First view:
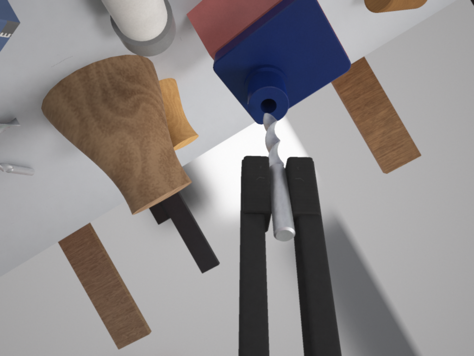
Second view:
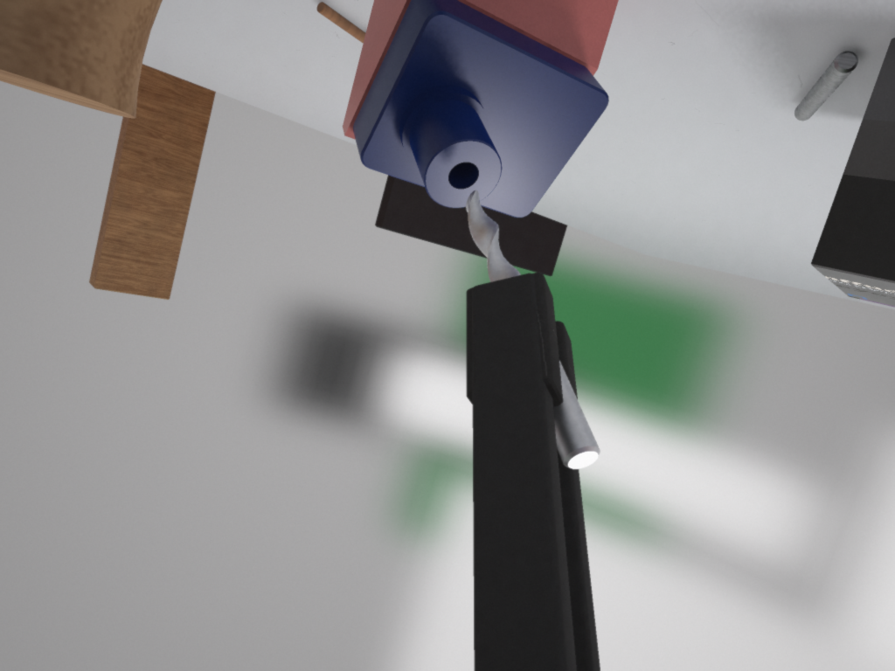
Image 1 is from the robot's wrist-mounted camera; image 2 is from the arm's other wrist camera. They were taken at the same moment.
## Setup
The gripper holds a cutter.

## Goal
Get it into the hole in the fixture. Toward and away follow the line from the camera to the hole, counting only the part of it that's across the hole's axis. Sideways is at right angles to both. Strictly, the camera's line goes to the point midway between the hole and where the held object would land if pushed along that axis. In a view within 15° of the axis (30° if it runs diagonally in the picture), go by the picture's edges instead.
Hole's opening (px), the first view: (268, 106)
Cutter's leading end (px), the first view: (269, 117)
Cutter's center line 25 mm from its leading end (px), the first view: (273, 146)
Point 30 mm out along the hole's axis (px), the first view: (272, 137)
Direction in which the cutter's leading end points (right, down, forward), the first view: [0.01, -0.63, 0.77]
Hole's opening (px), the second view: (463, 175)
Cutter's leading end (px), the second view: (472, 201)
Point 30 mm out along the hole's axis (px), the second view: (495, 250)
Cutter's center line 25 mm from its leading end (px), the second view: (500, 267)
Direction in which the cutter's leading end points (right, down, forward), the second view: [-0.23, -0.73, 0.64]
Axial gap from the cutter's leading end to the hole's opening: 11 mm
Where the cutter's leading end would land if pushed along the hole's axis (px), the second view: (461, 176)
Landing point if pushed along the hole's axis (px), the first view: (268, 107)
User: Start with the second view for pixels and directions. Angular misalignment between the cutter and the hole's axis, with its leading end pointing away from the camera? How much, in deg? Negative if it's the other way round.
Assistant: 0
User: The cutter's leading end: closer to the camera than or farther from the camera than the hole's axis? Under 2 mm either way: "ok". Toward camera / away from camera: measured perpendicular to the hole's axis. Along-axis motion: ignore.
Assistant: ok
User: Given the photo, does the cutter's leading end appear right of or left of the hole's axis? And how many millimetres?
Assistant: 1 mm left
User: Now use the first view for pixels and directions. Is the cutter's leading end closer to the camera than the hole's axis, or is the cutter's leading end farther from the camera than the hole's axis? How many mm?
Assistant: 1 mm farther
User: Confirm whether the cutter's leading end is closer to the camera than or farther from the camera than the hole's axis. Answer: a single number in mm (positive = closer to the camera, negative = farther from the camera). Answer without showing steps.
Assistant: -1
